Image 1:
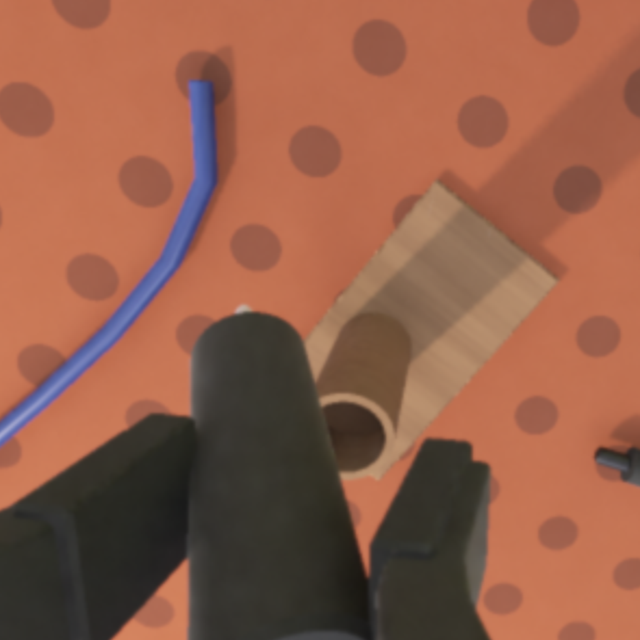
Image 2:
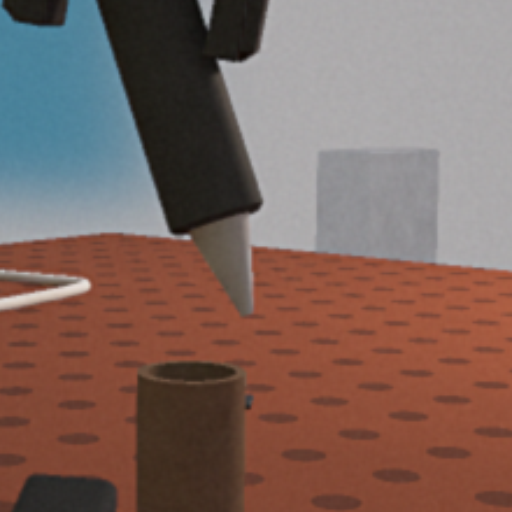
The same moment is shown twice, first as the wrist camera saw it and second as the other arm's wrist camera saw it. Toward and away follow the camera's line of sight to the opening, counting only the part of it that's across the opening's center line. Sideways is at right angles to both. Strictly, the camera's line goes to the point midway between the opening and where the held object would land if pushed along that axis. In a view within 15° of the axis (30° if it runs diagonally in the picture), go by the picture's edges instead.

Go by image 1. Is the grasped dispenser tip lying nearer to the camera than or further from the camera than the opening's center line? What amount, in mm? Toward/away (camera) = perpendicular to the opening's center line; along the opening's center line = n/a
25.6 mm nearer
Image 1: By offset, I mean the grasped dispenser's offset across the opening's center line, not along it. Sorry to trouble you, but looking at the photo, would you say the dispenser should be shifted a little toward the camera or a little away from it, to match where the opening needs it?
away
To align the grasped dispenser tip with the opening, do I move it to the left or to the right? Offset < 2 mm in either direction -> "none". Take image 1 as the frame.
Right
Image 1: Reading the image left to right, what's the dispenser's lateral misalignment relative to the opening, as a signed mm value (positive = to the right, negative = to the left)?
-27.9 mm
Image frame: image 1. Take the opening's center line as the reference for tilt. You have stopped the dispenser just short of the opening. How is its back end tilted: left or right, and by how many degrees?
Right, 20°
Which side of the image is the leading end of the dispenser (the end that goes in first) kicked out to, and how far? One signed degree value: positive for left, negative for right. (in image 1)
20°
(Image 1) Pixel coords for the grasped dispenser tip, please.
(243,310)
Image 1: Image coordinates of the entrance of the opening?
(344,437)
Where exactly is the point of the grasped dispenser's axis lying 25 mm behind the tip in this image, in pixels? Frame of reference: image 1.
(253,387)
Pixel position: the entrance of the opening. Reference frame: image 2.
(191,371)
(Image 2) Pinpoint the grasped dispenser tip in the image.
(247,314)
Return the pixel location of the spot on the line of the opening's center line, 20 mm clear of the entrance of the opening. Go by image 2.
(192,269)
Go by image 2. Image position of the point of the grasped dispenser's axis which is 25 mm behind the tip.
(201,171)
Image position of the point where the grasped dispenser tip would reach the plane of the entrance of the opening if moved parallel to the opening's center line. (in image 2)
(246,419)
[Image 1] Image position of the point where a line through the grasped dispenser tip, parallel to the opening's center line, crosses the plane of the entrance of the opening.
(271,280)
